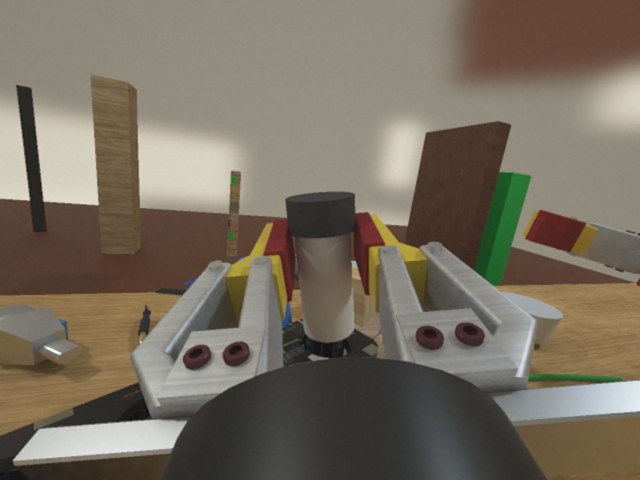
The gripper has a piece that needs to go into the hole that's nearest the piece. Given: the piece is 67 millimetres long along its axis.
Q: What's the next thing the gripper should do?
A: Swing the piece's tail end 10° right and 4° to the far side, pivoting on its tip. Move the piece 0.7 mm left and 7.4 mm to the far side. Then slide it straight in.

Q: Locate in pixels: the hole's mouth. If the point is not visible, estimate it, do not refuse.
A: [326, 340]

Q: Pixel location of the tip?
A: [329, 327]

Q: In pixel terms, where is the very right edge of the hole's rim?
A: [350, 344]

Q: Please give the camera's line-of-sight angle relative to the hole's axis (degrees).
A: 57°

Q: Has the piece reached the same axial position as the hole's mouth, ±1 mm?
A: No

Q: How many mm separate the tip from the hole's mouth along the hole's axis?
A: 11.9 mm

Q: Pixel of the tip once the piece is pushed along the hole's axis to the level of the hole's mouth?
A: [326, 348]

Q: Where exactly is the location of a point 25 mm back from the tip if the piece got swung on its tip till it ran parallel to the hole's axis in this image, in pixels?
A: [335, 282]
